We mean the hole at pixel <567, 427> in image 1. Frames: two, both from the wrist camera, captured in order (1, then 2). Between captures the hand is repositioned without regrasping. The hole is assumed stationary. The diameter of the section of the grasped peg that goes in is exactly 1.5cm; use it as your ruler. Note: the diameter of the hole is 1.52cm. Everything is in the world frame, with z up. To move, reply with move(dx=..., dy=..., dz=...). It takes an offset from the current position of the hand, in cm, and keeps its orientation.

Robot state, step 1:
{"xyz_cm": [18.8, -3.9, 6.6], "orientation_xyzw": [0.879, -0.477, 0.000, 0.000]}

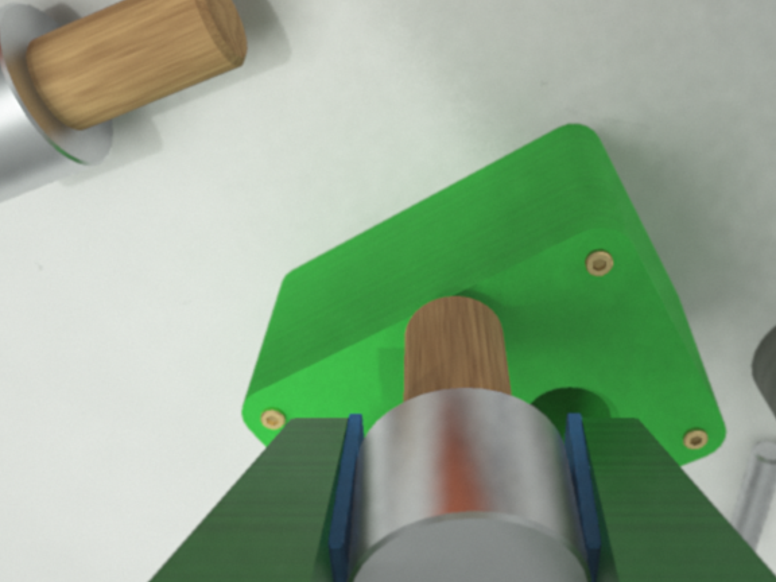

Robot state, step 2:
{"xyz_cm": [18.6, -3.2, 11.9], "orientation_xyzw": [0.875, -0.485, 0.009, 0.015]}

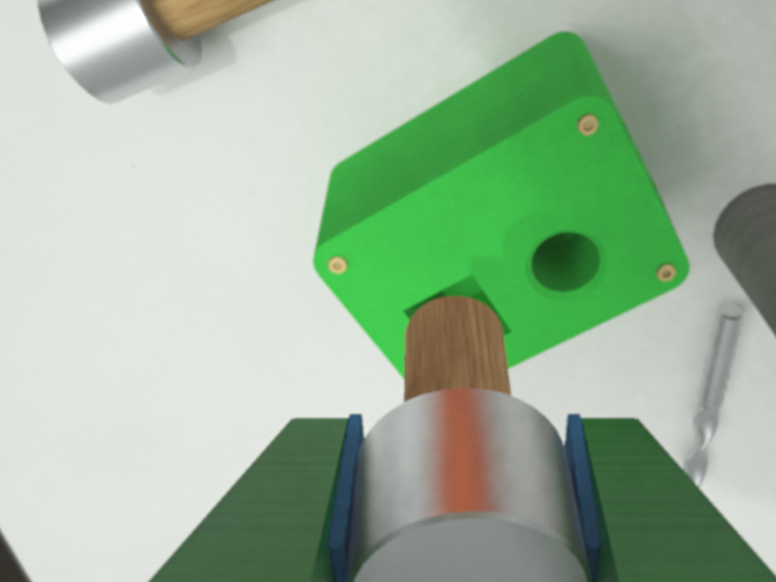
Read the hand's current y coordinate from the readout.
-3.2

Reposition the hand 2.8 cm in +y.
move(dx=0.0, dy=2.8, dz=0.0)
